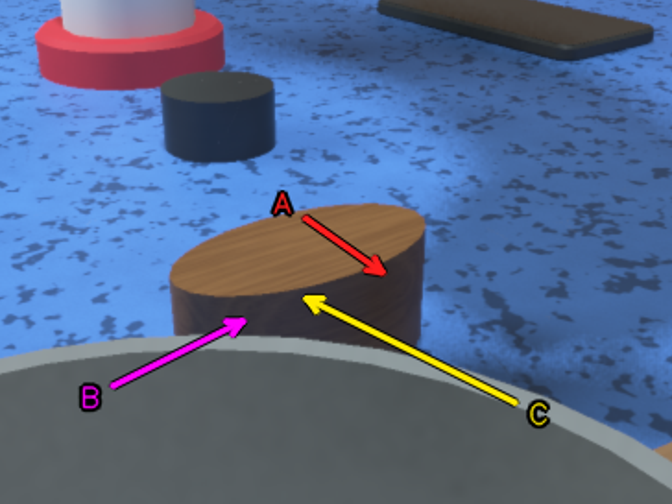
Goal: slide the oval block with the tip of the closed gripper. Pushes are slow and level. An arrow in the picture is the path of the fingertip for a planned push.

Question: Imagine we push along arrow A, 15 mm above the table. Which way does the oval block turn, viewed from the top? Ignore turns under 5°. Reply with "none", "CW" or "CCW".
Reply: CW
